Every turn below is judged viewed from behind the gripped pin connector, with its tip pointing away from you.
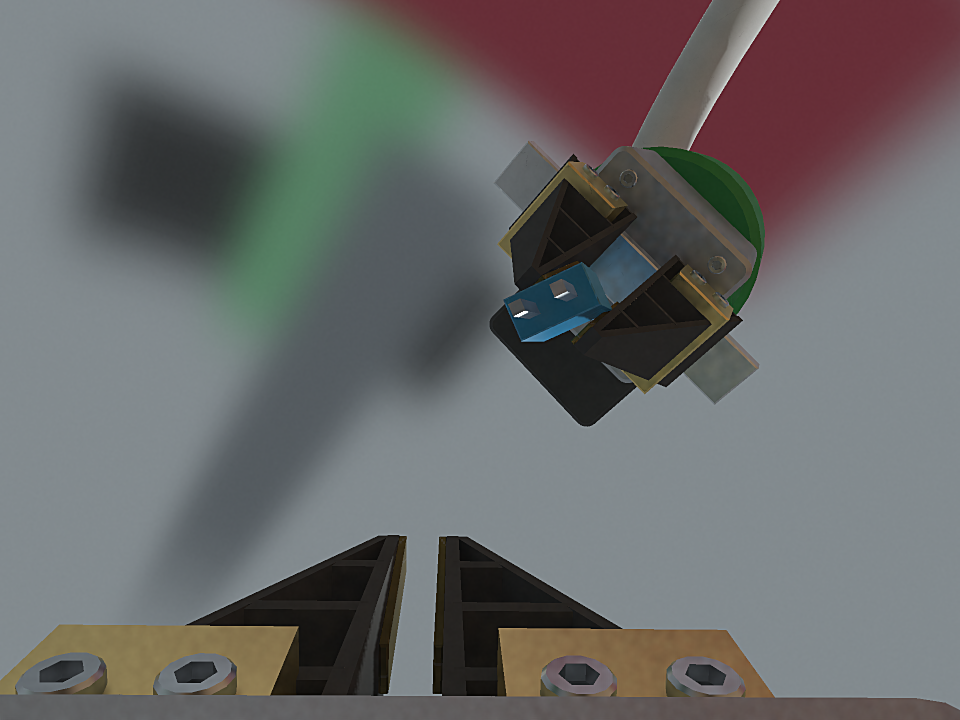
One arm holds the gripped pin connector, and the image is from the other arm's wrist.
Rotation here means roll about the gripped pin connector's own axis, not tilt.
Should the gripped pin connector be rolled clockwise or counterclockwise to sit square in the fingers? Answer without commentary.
clockwise
